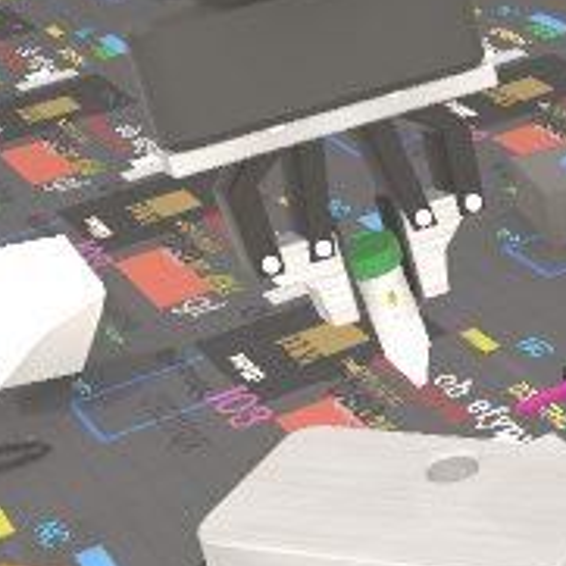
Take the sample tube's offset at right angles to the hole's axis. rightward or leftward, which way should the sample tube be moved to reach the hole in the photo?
rightward
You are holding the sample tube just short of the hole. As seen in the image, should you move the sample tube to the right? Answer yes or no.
Yes
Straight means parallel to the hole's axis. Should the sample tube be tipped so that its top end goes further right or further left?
right
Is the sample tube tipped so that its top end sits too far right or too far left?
left
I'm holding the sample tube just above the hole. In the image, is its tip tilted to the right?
Yes
